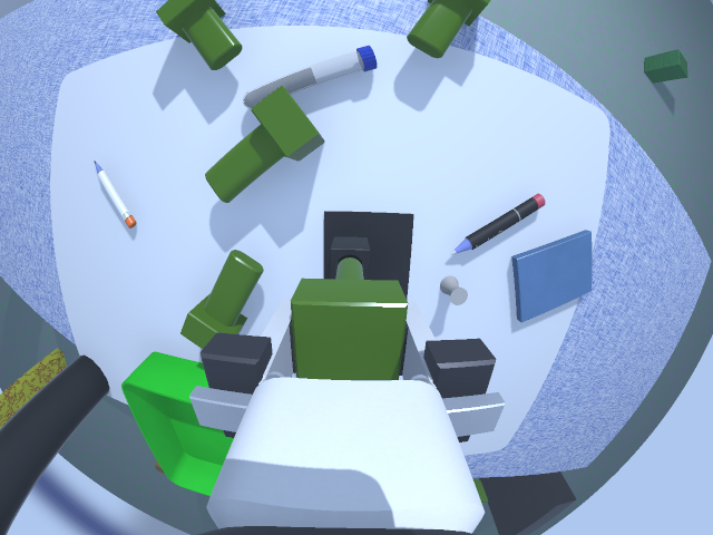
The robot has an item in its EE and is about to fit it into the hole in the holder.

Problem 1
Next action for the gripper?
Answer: It's lined up and straight, so guide it straight in.
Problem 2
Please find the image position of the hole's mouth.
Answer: (349, 278)
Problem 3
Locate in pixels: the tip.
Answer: (349, 279)
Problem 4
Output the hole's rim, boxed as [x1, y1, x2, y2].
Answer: [335, 255, 363, 300]
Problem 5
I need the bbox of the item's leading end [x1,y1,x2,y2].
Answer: [339, 259, 360, 298]
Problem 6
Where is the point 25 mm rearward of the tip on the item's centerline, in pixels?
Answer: (349, 294)
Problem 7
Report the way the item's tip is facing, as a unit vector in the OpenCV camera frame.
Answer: [-0.01, -0.29, 0.96]
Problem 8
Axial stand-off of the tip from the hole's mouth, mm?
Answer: 2.4 mm
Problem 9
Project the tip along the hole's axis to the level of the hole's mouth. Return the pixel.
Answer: (349, 278)
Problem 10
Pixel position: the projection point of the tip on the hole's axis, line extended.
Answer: (349, 279)
